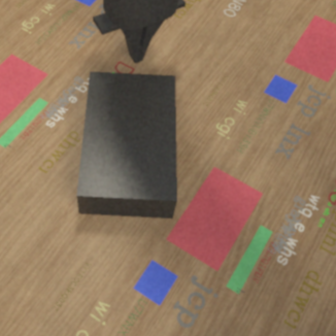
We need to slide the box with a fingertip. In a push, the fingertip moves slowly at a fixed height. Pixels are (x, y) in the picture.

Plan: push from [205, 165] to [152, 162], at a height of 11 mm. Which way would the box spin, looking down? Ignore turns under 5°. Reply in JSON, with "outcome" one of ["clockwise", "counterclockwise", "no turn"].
{"outcome": "clockwise"}
